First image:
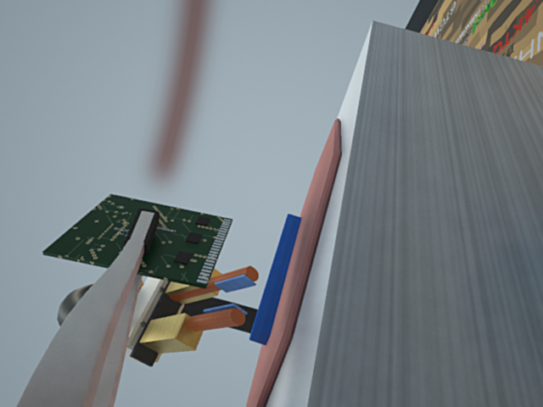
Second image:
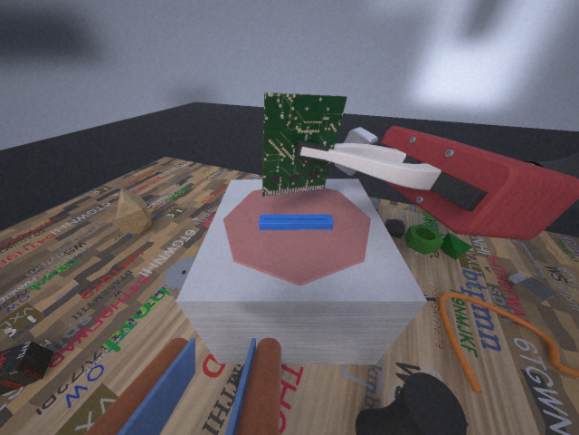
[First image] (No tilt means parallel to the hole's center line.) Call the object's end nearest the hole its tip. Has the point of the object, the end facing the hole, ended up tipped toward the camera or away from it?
Away from it

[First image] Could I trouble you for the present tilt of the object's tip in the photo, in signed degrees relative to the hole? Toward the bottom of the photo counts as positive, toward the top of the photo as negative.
-5.8°

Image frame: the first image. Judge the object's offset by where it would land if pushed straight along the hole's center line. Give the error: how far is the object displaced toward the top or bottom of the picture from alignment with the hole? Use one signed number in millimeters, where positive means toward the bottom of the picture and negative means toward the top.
-2.3 mm

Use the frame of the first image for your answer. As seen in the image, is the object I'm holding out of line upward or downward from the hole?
upward
